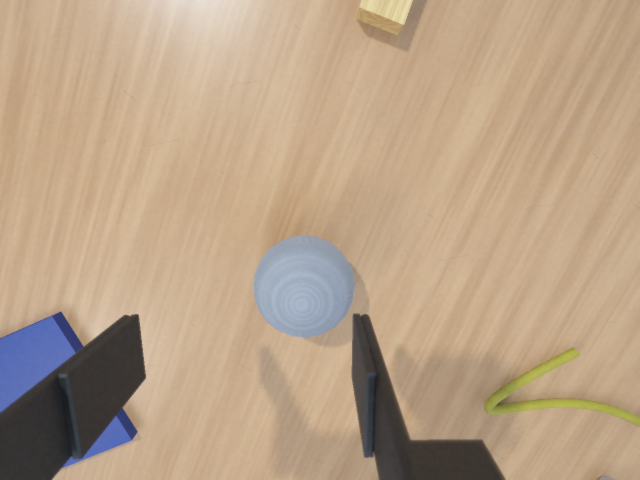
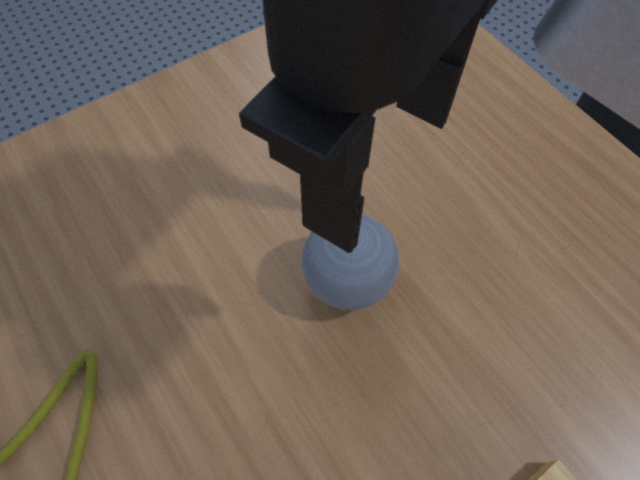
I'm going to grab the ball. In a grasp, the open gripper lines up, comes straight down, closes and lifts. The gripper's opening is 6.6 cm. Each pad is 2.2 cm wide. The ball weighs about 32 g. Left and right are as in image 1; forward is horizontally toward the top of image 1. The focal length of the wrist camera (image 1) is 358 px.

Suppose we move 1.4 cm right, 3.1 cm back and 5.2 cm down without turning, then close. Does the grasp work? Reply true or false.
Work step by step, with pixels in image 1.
Open fingertips: (230, 351) and (369, 351)
Their height above the table: 2.7 cm
Way in: clear.
The fingers overlap it by 0.7 cm from their tips.
They only catch its edge, so the first finger pushes it aside.
Answer: false
